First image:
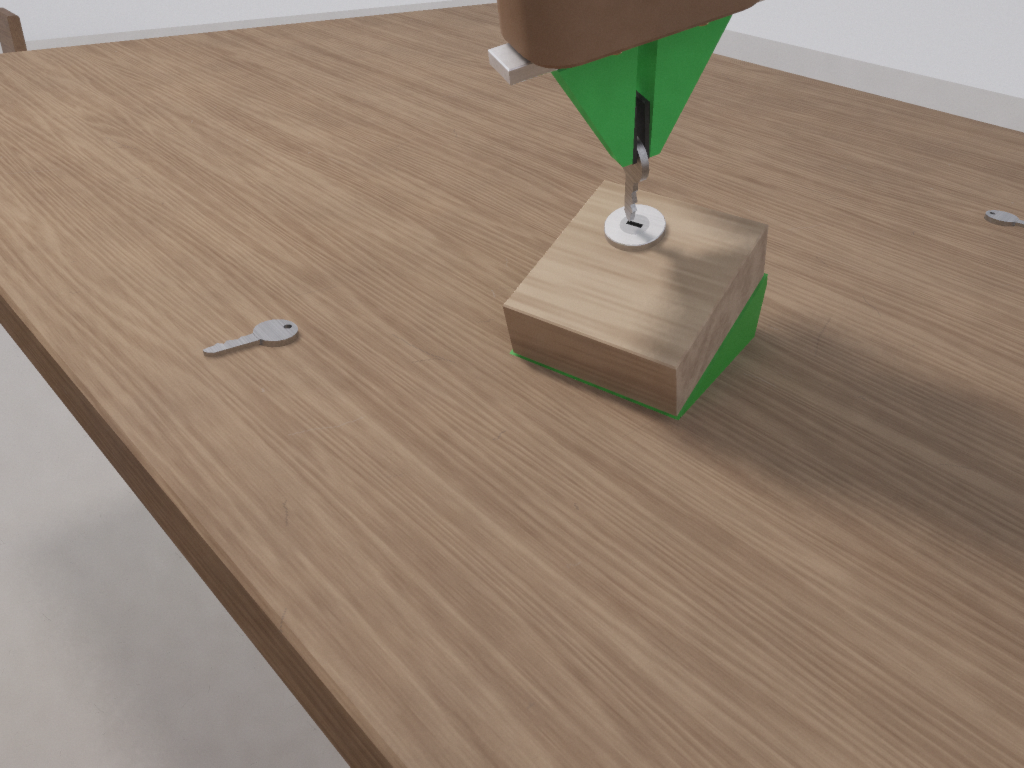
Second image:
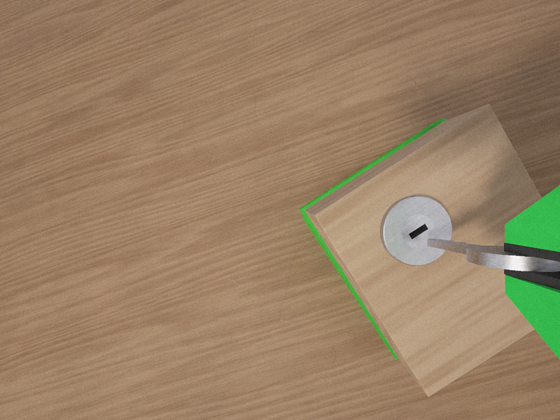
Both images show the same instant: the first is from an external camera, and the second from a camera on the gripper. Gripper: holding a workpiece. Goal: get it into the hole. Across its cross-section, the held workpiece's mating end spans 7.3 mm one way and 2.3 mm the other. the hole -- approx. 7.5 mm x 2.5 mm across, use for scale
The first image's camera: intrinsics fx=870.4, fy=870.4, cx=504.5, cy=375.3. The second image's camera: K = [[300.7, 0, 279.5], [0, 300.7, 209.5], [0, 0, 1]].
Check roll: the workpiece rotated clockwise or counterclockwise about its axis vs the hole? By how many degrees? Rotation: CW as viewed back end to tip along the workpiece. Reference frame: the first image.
clockwise, 33 degrees
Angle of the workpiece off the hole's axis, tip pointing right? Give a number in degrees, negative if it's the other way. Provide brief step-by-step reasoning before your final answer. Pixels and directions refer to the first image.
Tip at [630, 219]
20 mm back along its center line: [632, 183]
If it were straight, that would be at [628, 182]
The difference has a component of 3.8 px right
At about 2.4 px/mm, that's 3.8 / 2.4 = 1.6 mm
Its back end leans asin(1.6 / 20) = 5° that way, so its tip points left
Answer: -5
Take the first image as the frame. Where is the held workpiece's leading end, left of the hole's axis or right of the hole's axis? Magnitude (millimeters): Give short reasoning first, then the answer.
Tip at [630, 219], hole at [634, 224]
Gap along the axis ≈ 6.0 mm
Pushed straight in, it lands at [631, 229]
Its miss has a component of 3.9 px left
Scale that way ≈ 2.27 px/mm
Offset = 3.9 / 2.27 = 1.7 mm
Answer: left, 1.7 mm
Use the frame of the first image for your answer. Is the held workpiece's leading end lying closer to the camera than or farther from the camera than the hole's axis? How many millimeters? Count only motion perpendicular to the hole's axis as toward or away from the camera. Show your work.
The first image: tip at [630, 219], hole at [634, 224]
The second image: tip at [431, 241], hole at [418, 231]
Let g be the gap along the axis, d the offset away from the first image's camera, and s the offset to the right in the first image
s ≈ -1.7 mm
In the first image it looks 2.4 mm out along the axis: 0.75 g + 0.66 d = 2.4
In the second image it looks 5.2 mm out along the axis: 0.47 g - 0.86 d + 0.19 s = 5.2
Solving: g = 6.0 mm, d = -3.2 mm
Answer: closer, 3.2 mm
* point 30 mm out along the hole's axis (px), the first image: [631, 170]
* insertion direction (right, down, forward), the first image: [0.16, 0.62, 0.77]
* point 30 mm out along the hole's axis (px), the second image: [470, 245]
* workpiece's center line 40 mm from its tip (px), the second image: [535, 261]
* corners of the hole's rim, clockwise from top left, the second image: [408, 234], [425, 223], [428, 228], [411, 239]
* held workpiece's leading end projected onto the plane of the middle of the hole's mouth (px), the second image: [423, 239]
